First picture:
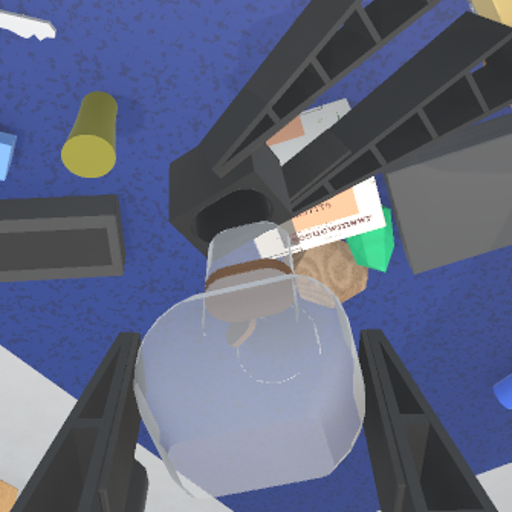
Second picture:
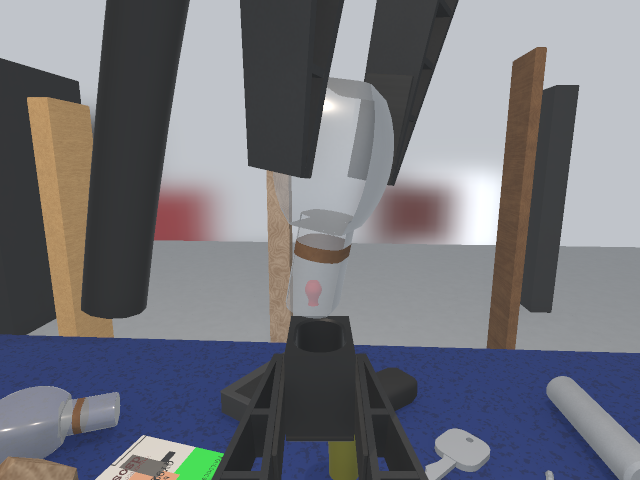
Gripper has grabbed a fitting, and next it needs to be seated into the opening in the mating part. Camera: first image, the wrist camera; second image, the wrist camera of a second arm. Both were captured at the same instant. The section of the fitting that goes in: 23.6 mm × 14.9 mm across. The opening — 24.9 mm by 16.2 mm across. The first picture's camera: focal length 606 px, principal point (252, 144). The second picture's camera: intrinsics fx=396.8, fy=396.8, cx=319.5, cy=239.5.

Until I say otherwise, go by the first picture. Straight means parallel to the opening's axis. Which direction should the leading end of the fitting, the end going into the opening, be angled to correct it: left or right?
left

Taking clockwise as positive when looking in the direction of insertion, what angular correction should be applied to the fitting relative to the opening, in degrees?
-19°

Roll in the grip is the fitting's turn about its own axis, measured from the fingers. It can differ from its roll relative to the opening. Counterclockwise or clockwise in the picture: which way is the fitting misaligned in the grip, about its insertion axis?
counterclockwise

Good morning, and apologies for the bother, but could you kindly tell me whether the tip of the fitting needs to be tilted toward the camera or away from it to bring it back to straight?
Toward

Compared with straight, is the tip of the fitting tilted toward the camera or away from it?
The tip is tilted 9° away from the camera.

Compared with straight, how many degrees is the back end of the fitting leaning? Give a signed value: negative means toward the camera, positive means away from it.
-9°

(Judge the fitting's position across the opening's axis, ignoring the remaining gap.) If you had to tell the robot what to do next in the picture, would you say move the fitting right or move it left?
I'd say move it left.
